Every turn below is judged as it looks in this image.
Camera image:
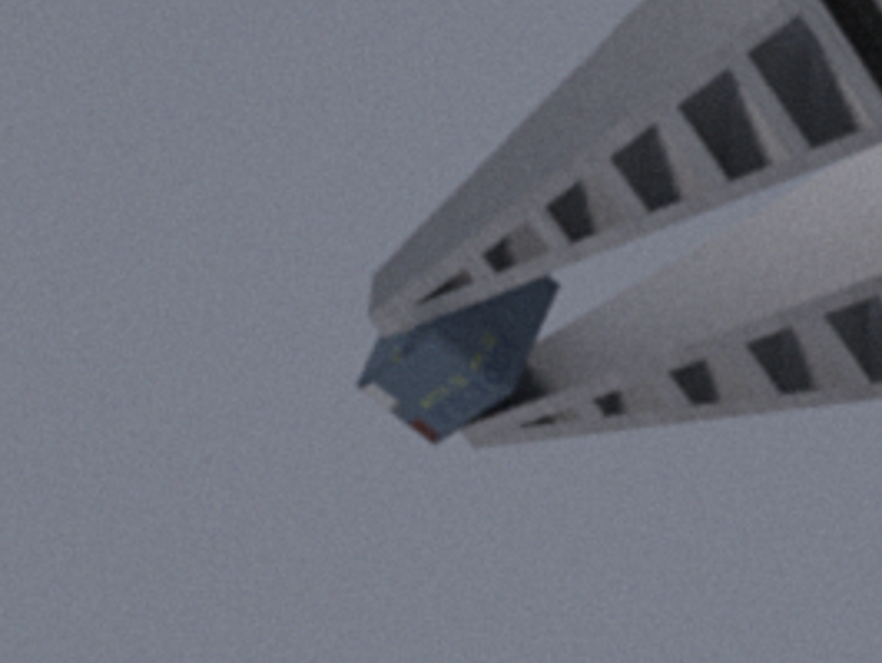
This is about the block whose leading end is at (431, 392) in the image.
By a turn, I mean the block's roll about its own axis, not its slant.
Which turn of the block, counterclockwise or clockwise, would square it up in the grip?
Clockwise

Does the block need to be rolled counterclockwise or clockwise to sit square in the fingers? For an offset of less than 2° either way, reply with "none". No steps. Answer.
Clockwise
